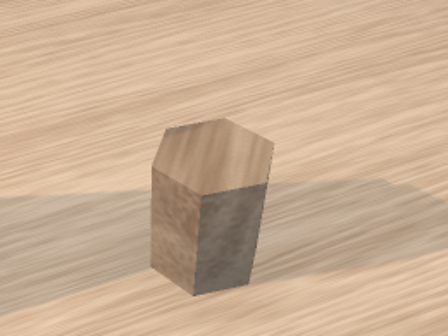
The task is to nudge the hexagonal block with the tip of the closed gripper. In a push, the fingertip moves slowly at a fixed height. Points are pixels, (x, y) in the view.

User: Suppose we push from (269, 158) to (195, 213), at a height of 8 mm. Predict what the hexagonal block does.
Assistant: It slides, and turns counterclockwise by about 40° (seen from above).
